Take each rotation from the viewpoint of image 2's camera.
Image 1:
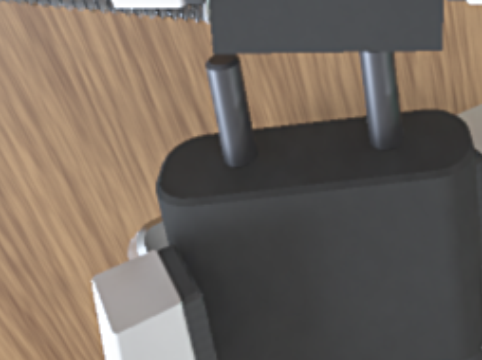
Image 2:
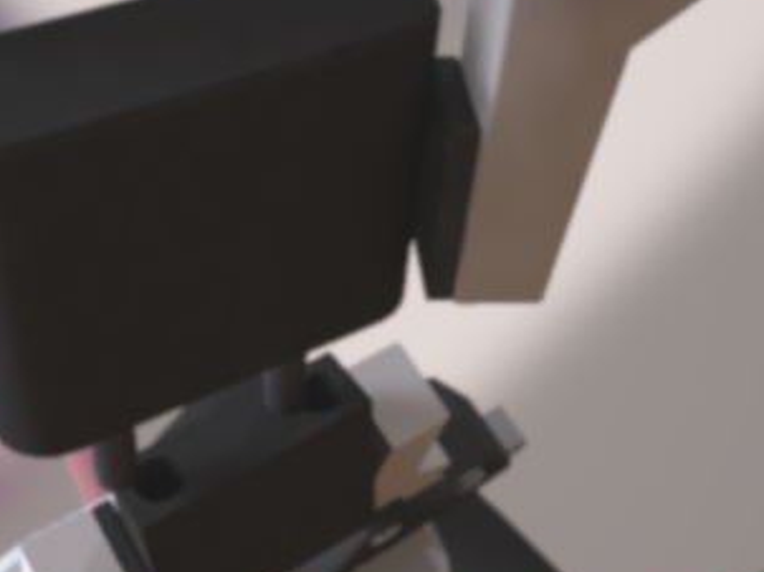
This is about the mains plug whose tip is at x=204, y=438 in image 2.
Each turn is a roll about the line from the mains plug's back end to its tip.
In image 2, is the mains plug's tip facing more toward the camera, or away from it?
away

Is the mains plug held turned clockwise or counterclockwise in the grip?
counterclockwise

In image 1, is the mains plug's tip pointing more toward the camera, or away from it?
toward
